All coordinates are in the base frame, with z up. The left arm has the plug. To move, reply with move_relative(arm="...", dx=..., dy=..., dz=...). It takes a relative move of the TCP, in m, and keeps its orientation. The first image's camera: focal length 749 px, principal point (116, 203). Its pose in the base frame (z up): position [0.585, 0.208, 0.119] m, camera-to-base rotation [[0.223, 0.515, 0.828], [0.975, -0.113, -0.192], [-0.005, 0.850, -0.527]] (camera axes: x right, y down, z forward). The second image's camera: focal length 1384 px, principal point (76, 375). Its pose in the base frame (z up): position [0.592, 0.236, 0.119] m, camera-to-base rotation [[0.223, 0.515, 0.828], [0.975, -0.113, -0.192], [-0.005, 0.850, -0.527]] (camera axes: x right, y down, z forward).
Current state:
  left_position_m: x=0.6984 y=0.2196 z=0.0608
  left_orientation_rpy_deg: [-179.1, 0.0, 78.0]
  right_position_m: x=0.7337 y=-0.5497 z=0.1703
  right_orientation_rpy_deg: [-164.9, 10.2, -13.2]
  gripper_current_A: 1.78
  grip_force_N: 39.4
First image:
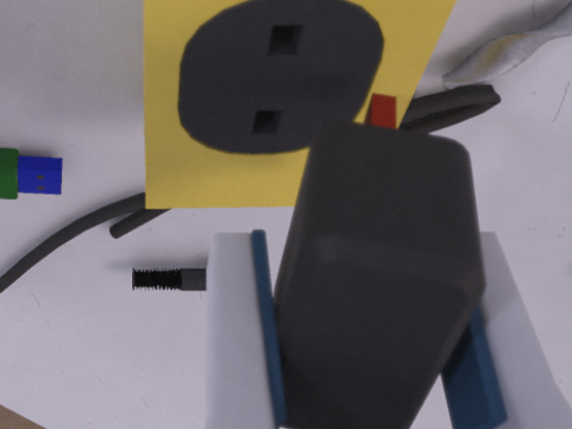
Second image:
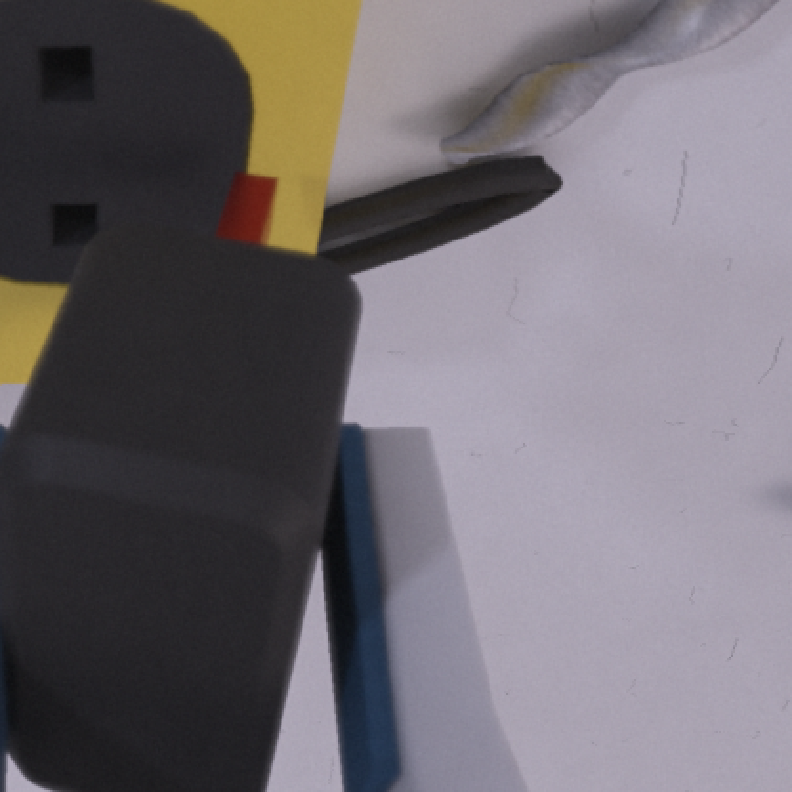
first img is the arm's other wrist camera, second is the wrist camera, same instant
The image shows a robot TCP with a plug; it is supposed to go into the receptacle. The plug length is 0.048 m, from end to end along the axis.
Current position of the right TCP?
x=0.7337 y=-0.5497 z=0.1703
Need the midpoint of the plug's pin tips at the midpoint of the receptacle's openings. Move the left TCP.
move_relative(arm="left", dx=-0.0132, dy=-0.0146, dz=-0.0087)
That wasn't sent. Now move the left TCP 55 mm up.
move_relative(arm="left", dx=0.0000, dy=0.0000, dz=0.0550)
